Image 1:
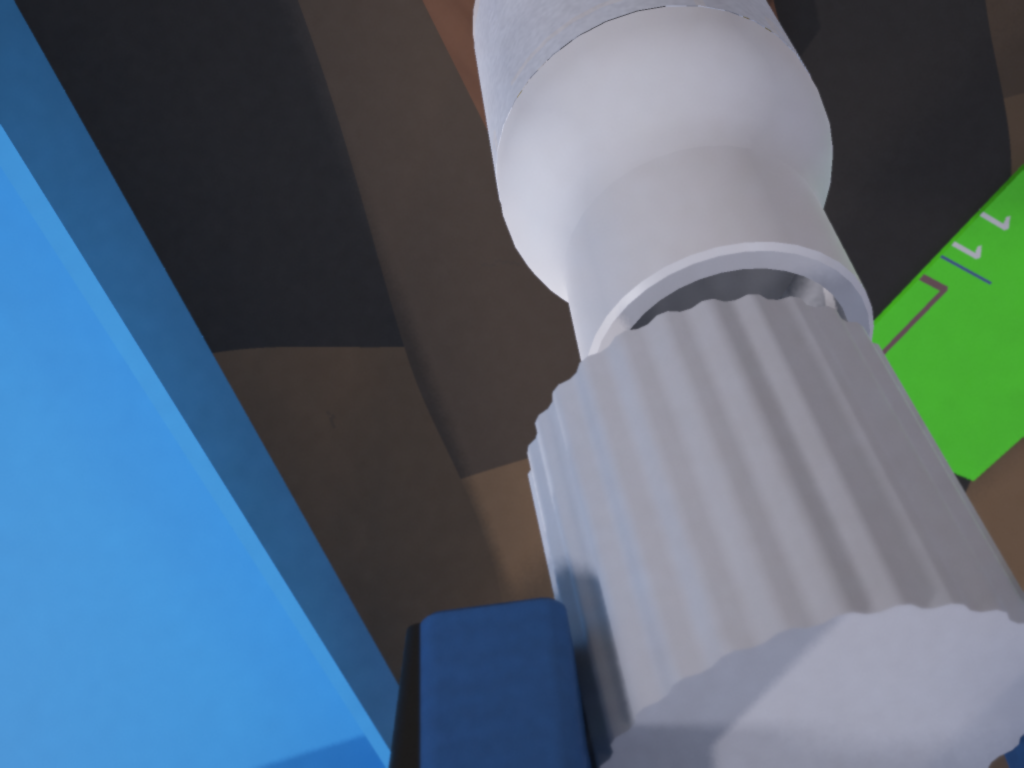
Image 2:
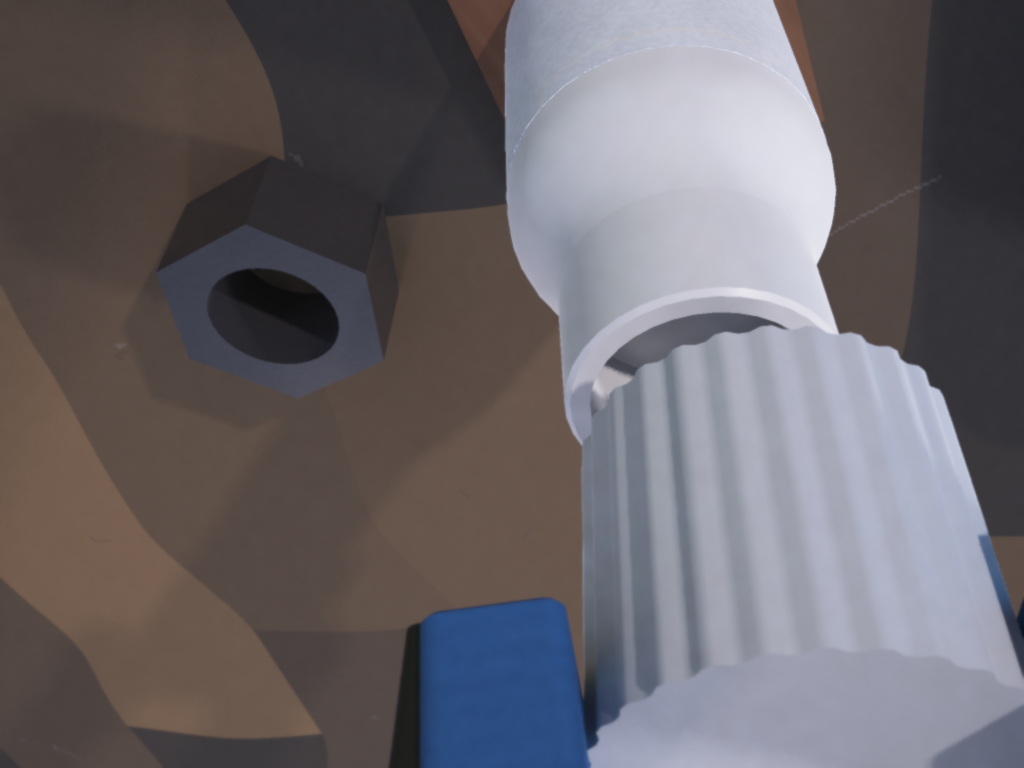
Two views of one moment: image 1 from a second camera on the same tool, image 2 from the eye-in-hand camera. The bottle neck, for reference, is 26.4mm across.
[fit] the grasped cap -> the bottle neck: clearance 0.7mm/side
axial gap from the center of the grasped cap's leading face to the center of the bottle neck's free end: 0.0082 m
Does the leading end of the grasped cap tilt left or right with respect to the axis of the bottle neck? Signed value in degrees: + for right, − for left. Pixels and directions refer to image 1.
-3
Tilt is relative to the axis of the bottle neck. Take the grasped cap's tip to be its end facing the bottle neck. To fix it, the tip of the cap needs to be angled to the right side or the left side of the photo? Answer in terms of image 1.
It needs to be angled to the right side.
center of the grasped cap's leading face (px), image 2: (762, 459)
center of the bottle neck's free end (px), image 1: (731, 362)
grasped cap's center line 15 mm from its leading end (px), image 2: (785, 605)
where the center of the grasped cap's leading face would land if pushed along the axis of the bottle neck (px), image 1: (689, 373)
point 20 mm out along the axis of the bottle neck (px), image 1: (793, 538)
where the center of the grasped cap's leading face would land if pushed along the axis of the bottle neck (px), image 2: (747, 392)
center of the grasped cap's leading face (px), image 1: (710, 439)
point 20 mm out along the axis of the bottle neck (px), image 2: (739, 577)
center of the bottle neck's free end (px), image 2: (705, 399)
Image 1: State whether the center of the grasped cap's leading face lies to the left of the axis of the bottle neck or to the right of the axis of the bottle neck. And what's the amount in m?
0.0038 m left
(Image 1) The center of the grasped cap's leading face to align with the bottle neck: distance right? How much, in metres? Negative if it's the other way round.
0.0038
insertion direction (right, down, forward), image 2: [-0.02, -0.70, 0.71]
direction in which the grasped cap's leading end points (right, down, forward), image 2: [0.03, -0.71, 0.71]
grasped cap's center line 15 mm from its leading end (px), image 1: (765, 582)
